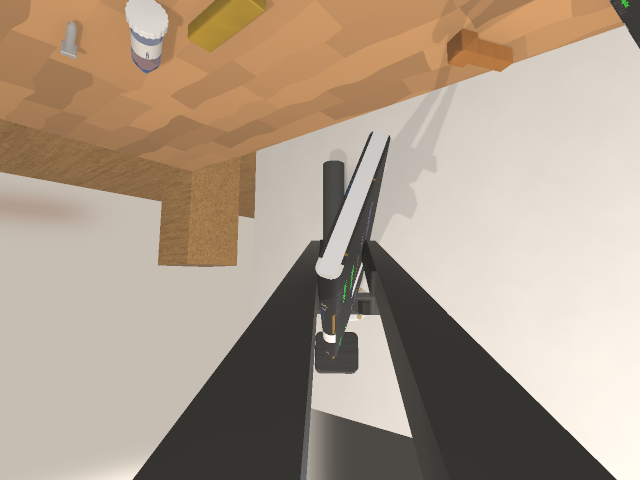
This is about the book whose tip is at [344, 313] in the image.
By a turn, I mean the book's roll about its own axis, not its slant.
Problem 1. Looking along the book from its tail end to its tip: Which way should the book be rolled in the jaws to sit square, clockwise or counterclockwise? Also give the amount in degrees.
Counterclockwise, 19.7°
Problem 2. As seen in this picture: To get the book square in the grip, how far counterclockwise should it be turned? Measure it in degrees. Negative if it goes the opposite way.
19.7
